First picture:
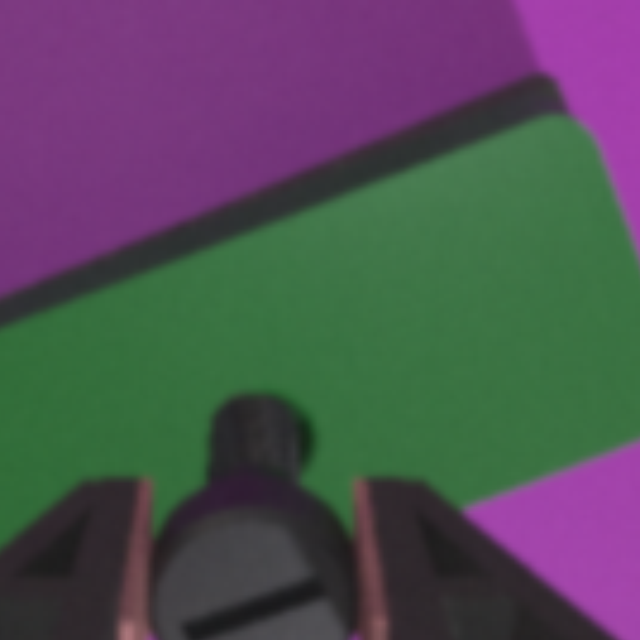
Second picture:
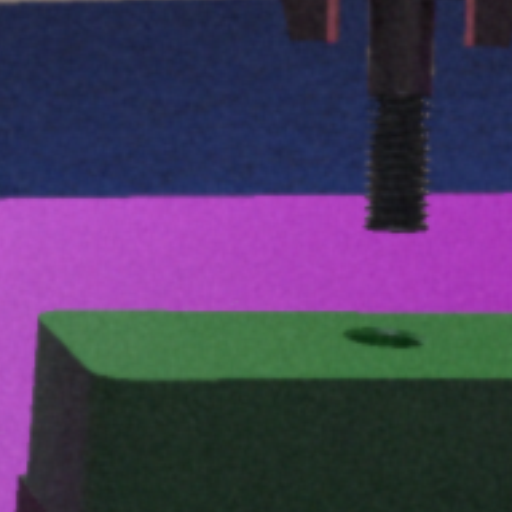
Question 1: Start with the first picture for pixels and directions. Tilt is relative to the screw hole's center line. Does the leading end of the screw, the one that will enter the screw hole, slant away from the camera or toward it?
toward
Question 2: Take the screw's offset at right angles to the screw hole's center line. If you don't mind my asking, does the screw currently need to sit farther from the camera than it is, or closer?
farther
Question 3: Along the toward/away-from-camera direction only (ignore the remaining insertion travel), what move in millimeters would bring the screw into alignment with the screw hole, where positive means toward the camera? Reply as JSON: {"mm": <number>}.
{"mm": -5.1}
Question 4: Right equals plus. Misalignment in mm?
-1.2 mm
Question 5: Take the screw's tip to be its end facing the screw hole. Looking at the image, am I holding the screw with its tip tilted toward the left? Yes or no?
Yes
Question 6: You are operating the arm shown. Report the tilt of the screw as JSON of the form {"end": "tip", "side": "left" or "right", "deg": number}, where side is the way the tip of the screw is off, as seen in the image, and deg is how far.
{"end": "tip", "side": "left", "deg": 5}
